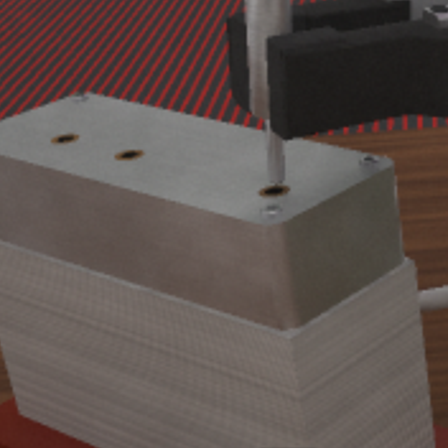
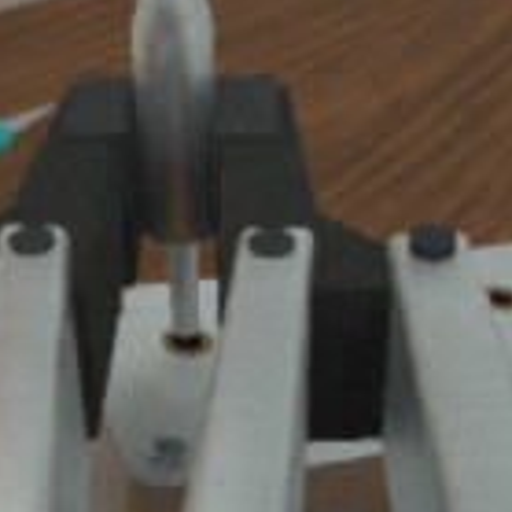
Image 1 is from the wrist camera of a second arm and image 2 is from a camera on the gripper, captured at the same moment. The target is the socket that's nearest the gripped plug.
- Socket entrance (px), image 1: (274, 191)
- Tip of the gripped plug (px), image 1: (277, 181)
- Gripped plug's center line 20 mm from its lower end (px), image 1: (273, 103)
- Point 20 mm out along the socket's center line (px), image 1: (261, 112)
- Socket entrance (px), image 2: (187, 341)
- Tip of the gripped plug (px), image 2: (185, 330)
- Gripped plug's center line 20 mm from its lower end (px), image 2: (180, 212)
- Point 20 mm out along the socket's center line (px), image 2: (198, 221)
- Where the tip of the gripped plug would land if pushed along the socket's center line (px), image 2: (184, 344)
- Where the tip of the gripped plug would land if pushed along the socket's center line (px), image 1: (278, 190)

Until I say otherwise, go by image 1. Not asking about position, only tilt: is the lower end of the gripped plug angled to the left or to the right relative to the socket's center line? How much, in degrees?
5° left

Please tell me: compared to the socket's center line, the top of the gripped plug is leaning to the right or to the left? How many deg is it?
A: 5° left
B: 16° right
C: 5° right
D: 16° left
C

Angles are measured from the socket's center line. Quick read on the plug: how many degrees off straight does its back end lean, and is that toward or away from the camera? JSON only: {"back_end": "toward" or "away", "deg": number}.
{"back_end": "toward", "deg": 4}

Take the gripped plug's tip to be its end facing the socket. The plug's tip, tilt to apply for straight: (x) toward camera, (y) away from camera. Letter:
x

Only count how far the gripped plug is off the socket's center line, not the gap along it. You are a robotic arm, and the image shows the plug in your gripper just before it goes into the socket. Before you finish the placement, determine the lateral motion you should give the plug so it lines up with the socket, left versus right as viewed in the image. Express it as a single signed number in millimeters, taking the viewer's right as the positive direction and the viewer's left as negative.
-1 mm

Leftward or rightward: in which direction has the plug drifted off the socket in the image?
Rightward

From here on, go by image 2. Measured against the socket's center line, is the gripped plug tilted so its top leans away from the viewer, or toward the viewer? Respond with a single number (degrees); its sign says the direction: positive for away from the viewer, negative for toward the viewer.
-3

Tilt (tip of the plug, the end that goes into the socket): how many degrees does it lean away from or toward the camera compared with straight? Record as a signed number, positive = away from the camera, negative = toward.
3°
